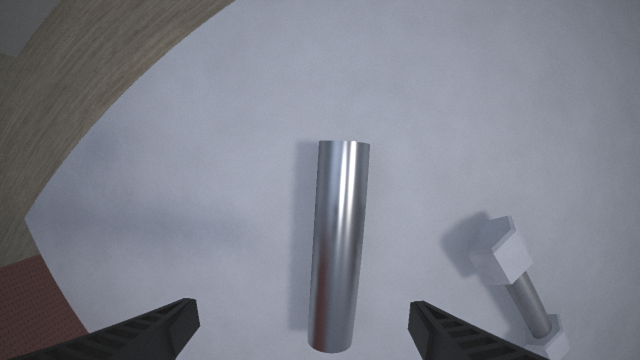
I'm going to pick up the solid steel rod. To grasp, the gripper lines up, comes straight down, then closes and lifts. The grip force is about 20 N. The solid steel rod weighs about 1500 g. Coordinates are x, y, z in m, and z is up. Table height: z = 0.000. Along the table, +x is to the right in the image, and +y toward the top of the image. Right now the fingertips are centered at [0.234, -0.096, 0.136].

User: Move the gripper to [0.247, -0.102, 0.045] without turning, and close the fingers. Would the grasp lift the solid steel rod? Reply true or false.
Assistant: false
